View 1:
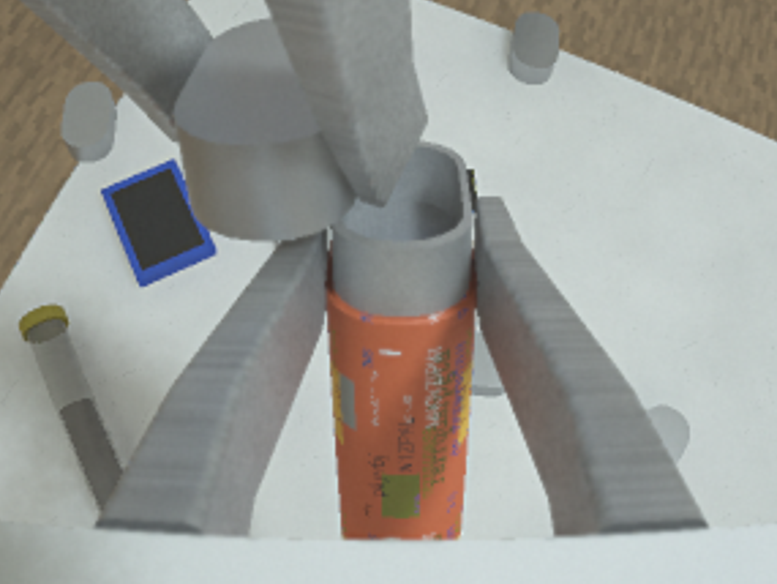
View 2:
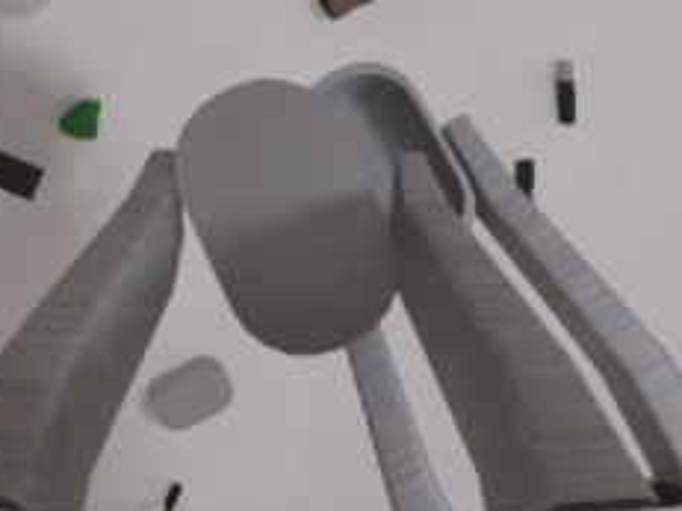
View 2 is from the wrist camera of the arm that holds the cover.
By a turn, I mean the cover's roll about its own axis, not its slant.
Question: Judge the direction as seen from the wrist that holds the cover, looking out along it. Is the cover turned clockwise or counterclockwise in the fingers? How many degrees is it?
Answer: Counterclockwise, 25.5°

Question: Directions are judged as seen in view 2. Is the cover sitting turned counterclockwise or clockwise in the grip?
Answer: Counterclockwise

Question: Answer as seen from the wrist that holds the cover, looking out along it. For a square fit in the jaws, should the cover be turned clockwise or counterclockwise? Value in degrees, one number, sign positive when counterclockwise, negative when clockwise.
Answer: -25.5
